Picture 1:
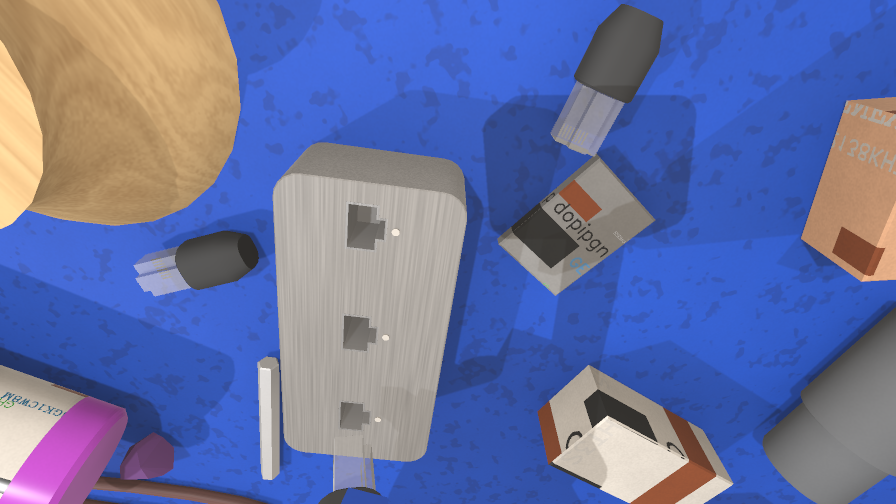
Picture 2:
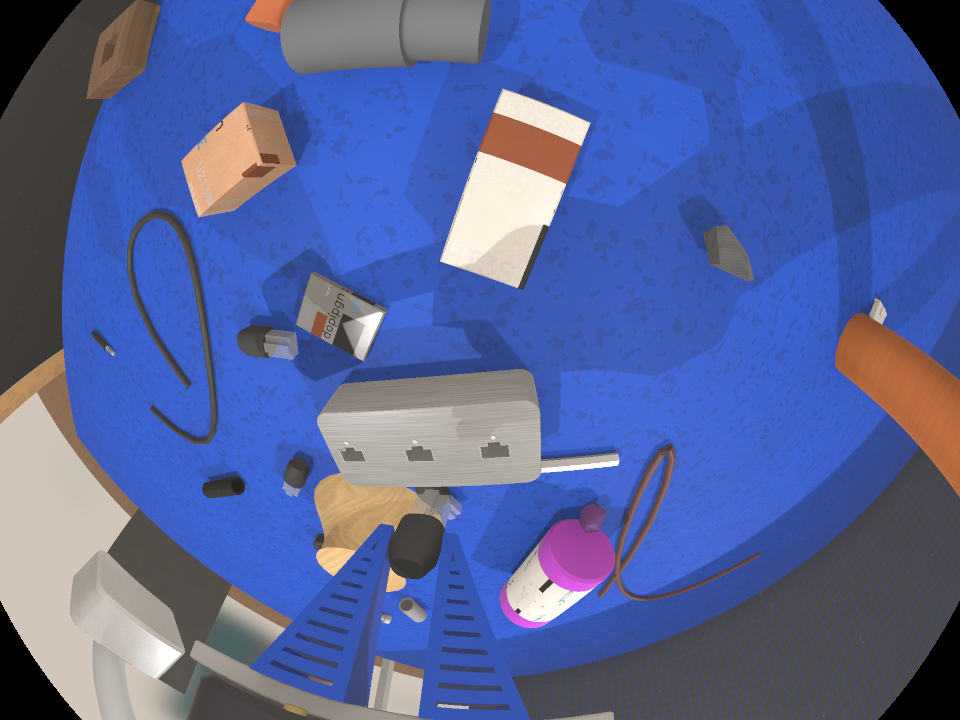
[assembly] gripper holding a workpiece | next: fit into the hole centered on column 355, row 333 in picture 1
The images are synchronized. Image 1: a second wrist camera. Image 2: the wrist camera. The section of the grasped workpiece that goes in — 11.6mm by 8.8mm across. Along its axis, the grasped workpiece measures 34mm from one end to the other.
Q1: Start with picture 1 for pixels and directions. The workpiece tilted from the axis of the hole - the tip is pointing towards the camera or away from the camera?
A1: away
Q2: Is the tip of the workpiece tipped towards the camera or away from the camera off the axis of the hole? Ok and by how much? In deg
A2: away, 6.1 deg
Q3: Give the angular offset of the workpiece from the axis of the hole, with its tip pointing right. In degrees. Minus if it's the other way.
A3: -11.6
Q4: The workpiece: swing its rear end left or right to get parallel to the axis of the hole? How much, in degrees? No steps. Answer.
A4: left, 11.6 deg
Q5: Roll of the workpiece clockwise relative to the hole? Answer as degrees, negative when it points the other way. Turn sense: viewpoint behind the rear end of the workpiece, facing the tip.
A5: 0.0
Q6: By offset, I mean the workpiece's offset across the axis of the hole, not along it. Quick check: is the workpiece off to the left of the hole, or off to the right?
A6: It's off to the right.
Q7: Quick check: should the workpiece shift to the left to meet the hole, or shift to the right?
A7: It should shift to the left.
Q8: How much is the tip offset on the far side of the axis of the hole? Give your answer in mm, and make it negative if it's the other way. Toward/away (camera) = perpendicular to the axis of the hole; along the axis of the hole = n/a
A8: 11.5
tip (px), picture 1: [347, 452]
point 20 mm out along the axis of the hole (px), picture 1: [341, 385]
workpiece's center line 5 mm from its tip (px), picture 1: [348, 470]
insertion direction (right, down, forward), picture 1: [0.00, -0.49, 0.87]
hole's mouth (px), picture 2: [419, 455]
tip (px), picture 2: [434, 501]
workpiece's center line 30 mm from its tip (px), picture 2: [410, 560]
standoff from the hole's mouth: 29.4 mm
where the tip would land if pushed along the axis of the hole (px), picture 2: [444, 448]
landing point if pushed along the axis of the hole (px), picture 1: [366, 367]
